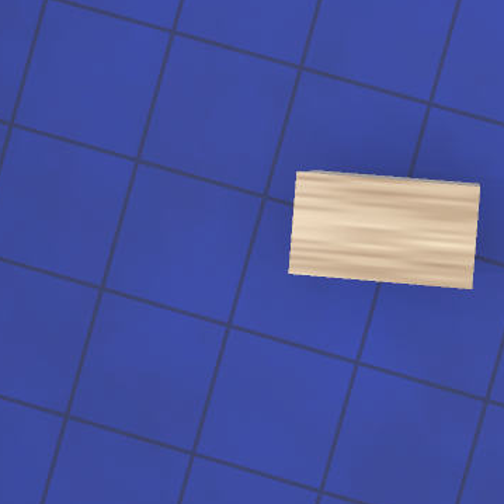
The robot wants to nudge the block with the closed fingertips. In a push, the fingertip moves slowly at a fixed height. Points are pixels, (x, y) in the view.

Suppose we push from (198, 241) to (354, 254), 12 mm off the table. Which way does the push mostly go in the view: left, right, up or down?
right

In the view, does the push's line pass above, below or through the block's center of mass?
Below it

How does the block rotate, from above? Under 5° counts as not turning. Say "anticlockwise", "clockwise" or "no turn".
anticlockwise
